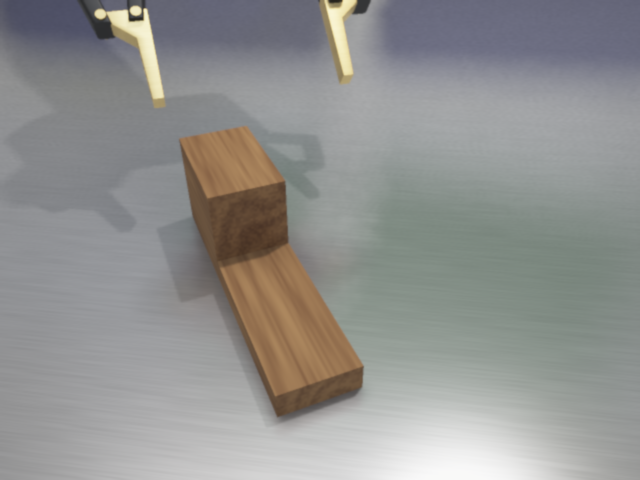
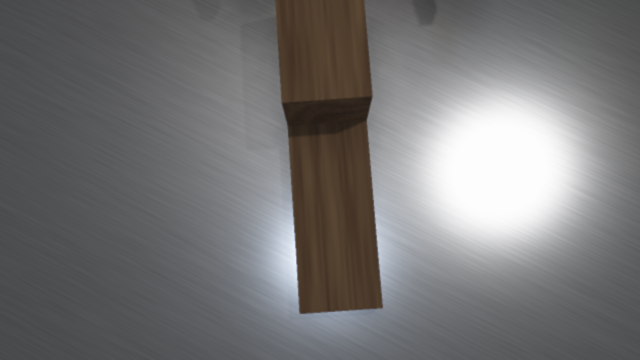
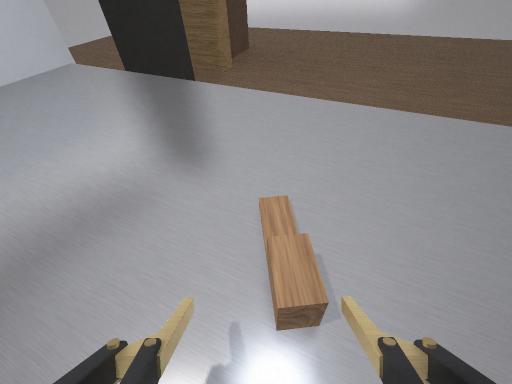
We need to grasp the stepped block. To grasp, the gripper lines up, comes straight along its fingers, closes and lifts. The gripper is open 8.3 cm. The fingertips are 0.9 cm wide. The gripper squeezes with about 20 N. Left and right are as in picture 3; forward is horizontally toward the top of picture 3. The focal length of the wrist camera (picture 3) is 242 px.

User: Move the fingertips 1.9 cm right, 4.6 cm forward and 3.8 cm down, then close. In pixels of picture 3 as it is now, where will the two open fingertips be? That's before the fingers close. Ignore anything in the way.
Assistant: (237, 264) and (341, 263)

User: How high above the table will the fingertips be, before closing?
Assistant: 2.0 cm

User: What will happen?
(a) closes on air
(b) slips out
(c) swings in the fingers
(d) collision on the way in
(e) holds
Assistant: e
